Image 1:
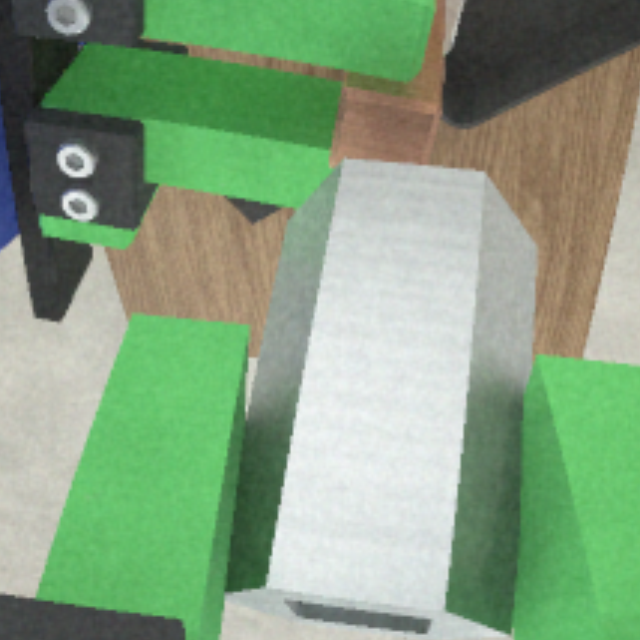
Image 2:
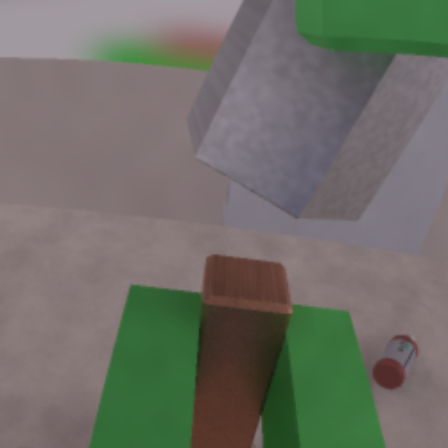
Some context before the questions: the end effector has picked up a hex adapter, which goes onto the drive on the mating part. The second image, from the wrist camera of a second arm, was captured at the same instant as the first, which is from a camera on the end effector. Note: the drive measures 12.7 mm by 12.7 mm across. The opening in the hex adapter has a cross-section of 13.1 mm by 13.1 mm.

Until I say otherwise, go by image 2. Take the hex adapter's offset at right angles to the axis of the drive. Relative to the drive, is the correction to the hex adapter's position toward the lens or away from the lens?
Toward the lens
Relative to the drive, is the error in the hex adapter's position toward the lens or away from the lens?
Away from the lens
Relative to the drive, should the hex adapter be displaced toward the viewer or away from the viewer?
Toward the viewer
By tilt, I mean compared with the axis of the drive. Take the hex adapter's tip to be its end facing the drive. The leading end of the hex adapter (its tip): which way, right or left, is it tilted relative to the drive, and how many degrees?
Left, 16.5°
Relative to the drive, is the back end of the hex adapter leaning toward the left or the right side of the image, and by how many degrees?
Toward the right side, 16.5 degrees
